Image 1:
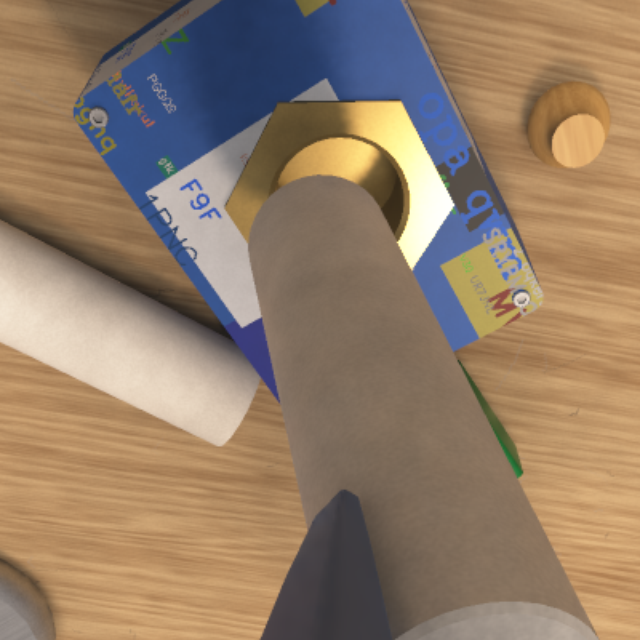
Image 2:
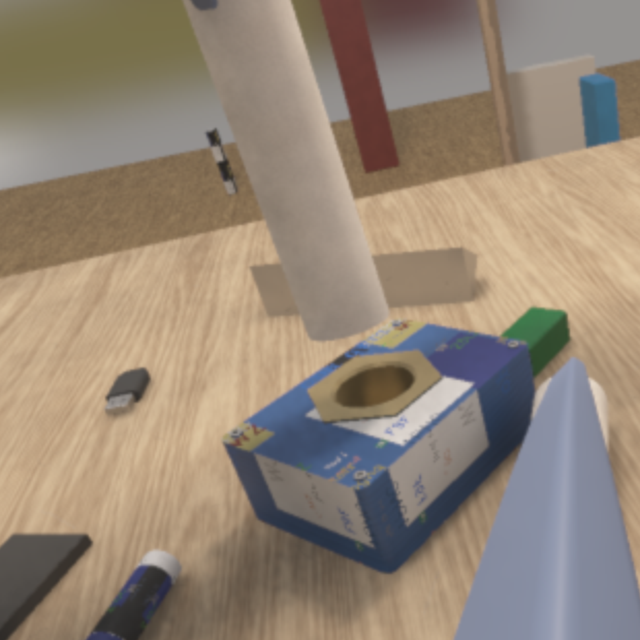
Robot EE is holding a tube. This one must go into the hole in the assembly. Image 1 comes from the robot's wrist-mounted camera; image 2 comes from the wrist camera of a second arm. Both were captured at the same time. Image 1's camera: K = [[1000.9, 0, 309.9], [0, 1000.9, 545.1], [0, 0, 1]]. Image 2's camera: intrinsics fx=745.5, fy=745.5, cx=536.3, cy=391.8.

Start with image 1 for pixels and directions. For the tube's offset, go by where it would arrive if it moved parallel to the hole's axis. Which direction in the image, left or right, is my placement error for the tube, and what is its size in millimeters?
Left, 5 mm

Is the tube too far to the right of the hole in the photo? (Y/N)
N

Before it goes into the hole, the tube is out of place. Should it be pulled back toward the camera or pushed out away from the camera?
Pushed out

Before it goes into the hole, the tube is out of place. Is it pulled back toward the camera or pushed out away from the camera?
Pulled back

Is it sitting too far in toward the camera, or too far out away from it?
Too far in toward the camera

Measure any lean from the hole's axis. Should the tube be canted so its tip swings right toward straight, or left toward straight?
Right
